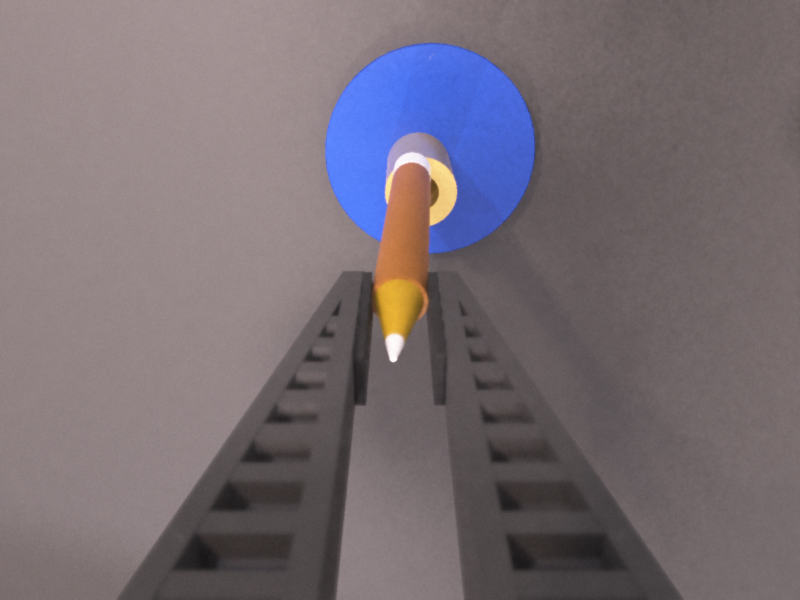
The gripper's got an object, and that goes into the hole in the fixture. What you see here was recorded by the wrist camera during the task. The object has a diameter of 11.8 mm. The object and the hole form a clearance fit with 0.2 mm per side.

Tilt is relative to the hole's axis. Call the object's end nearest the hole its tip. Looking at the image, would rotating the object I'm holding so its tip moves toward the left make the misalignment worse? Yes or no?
No

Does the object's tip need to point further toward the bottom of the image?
Yes

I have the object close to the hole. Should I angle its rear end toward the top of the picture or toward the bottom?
Top

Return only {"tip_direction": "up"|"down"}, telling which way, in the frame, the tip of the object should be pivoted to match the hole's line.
{"tip_direction": "down"}

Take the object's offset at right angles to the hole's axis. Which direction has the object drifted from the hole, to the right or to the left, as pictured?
It has drifted to the left.

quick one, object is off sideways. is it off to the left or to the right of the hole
to the left

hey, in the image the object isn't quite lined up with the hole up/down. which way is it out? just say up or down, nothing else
up

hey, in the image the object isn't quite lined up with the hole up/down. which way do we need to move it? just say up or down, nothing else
down
